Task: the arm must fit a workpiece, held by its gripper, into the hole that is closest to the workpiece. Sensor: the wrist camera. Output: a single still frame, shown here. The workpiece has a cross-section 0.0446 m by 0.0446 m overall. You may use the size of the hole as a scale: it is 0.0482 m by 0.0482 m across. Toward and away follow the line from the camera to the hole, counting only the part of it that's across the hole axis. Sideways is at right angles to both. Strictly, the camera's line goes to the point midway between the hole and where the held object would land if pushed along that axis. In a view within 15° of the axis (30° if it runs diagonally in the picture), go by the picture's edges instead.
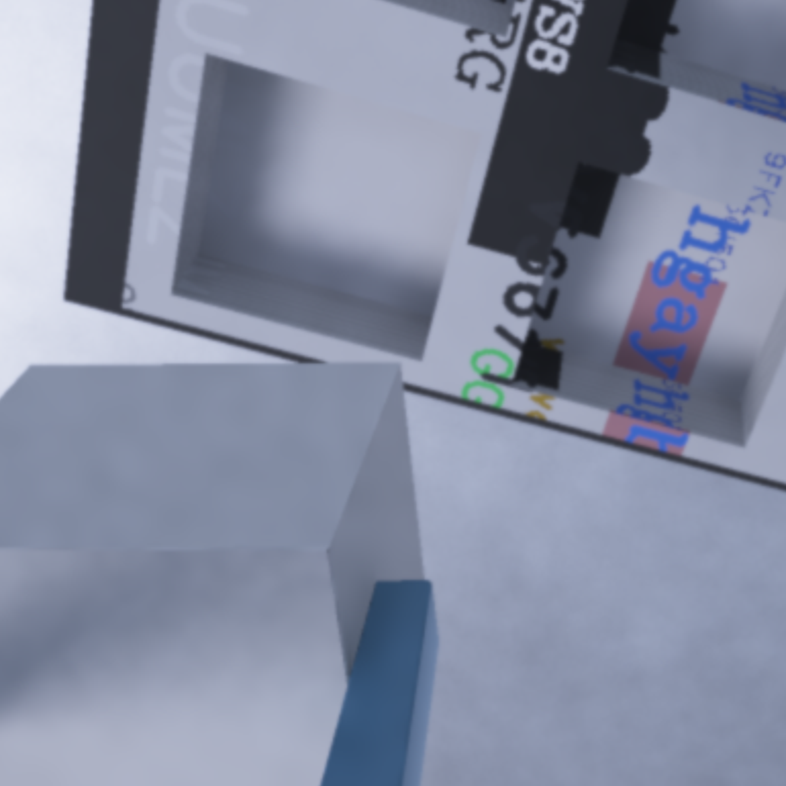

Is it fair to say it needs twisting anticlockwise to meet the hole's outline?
No
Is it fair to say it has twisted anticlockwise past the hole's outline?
Yes
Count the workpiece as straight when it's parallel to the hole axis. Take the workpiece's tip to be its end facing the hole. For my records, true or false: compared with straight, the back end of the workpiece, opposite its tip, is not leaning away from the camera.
True
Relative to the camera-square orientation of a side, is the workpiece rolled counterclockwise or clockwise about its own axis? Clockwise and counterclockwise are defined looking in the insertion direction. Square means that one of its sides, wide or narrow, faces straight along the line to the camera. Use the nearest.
Counterclockwise
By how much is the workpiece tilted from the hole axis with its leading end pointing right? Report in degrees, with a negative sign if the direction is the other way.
2
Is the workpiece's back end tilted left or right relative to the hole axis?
Left
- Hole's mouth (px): x=320, y=216
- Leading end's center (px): x=243, y=519
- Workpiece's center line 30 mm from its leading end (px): x=166, y=674
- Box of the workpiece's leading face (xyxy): [30, 361, 433, 658]
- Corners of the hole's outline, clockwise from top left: x=205, y=52, x=481, y=133, x=421, y=361, x=170, y=294
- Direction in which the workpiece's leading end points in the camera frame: [0.03, -0.47, 0.88]
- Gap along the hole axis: 87.6 mm
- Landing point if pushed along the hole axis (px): x=368, y=231
